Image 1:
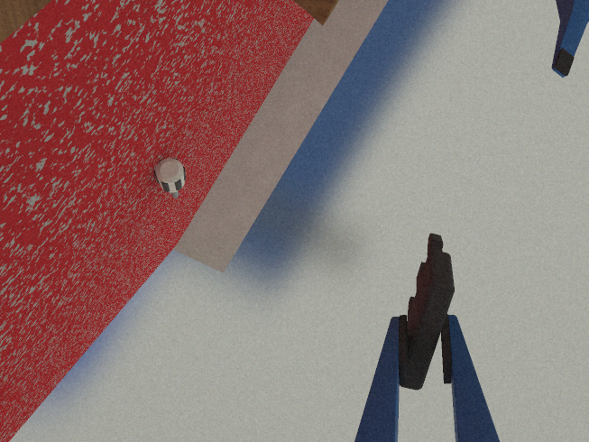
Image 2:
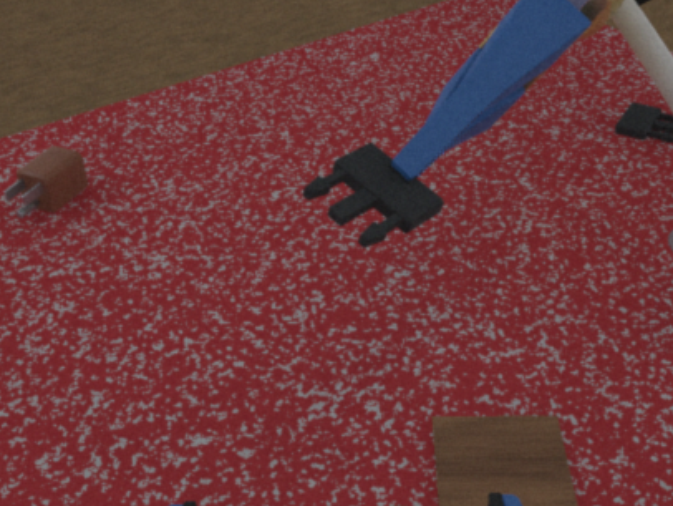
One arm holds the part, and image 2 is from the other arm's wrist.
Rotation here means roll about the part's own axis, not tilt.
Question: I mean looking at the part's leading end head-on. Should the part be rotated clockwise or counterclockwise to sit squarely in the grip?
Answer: Clockwise

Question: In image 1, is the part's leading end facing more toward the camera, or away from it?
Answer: Away
